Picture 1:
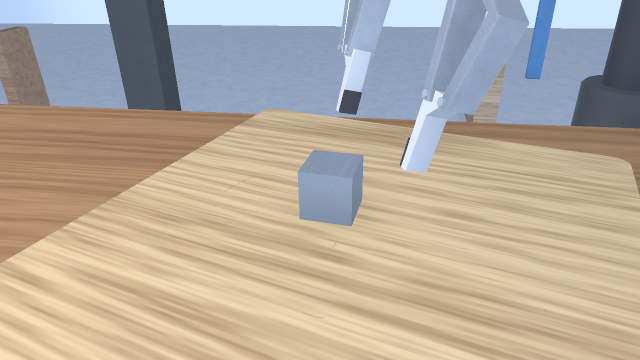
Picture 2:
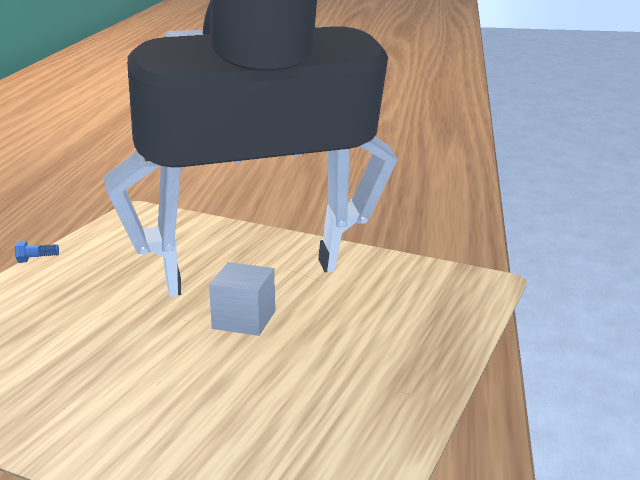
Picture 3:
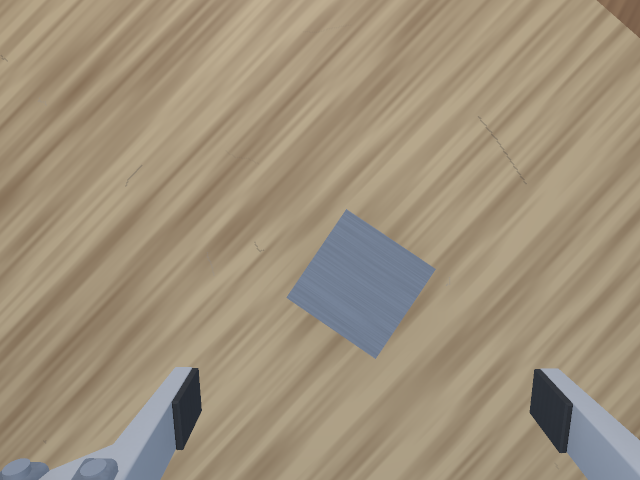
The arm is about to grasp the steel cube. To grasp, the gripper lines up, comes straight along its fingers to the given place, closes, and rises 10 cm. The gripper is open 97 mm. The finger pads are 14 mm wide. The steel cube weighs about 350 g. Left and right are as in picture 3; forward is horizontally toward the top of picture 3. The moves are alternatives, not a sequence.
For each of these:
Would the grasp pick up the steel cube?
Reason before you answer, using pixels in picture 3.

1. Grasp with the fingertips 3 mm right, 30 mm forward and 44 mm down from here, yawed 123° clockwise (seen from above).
Open fingertips: (298, 382) and (428, 177)
Their height above the table: 6 mm
Way in: clear.
The fingers overlap it by 33 mm from their tips.
Width at the pads: 35 mm
Once gripped, the pads press on it head-on.
Weight: about 350 g
Center of mass: (357, 280)
The pads can hold that.
Answer: Yes.

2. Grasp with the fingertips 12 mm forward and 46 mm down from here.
Open fingertips: (234, 323) and (474, 323)
Their height above the table: 4 mm
Way in: clear.
The fingers overlap it by 32 mm from their tips.
They meet a corner or a slope.
That's too steep for friction to hold.
Answer: No.
